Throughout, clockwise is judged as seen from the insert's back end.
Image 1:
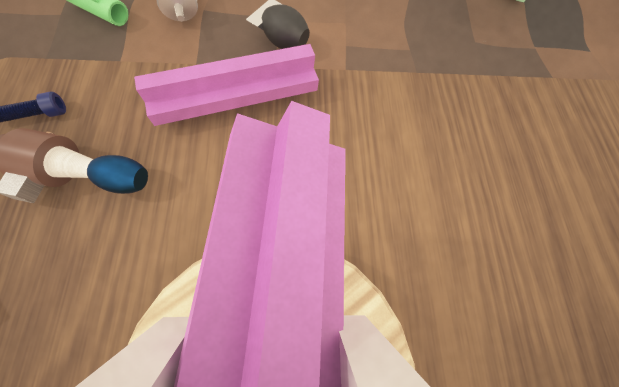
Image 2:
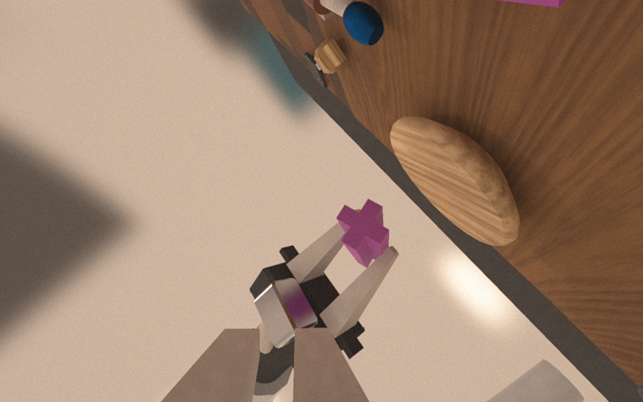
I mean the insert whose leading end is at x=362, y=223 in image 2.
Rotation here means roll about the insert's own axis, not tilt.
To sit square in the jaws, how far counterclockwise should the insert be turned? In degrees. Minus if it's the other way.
20
